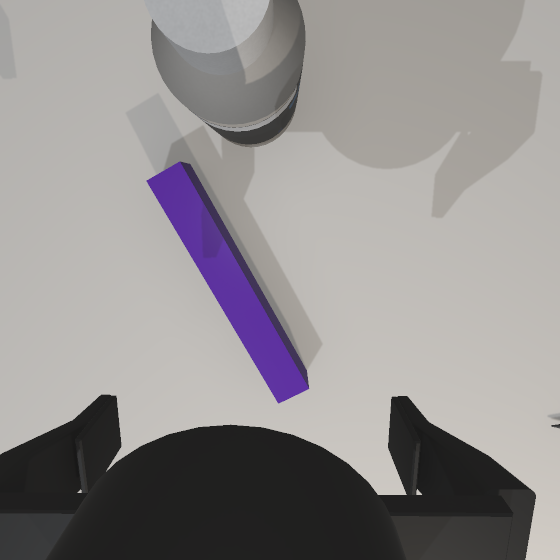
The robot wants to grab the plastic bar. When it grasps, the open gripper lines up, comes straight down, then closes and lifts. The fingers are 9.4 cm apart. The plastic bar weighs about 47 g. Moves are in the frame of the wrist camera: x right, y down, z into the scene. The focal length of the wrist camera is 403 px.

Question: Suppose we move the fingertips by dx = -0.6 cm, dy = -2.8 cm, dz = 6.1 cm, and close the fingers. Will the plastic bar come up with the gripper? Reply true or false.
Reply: false
